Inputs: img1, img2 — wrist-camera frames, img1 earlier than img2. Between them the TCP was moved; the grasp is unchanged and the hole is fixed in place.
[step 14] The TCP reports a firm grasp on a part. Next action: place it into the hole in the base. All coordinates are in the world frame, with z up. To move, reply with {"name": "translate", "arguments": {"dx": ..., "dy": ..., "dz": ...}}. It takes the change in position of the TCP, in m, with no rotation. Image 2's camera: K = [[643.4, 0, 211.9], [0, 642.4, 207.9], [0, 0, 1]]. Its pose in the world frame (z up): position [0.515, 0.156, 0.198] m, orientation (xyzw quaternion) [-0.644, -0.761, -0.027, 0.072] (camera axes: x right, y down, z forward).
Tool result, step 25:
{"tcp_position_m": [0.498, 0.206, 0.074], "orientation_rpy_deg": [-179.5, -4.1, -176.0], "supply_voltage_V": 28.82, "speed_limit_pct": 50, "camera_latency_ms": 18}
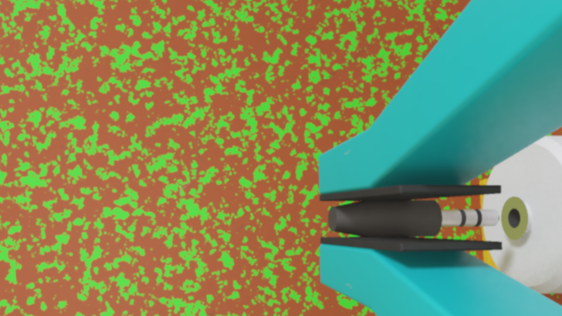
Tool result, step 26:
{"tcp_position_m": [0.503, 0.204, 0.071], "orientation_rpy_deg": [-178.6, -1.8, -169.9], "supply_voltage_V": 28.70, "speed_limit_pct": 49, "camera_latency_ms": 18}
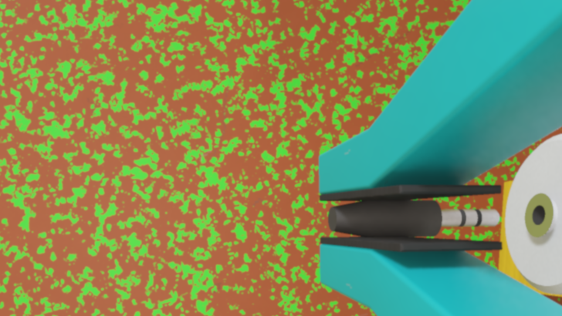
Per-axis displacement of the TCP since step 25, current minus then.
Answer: [0.005, -0.002, -0.003]

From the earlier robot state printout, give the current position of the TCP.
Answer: [0.503, 0.204, 0.071]

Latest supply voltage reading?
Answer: 28.70 V
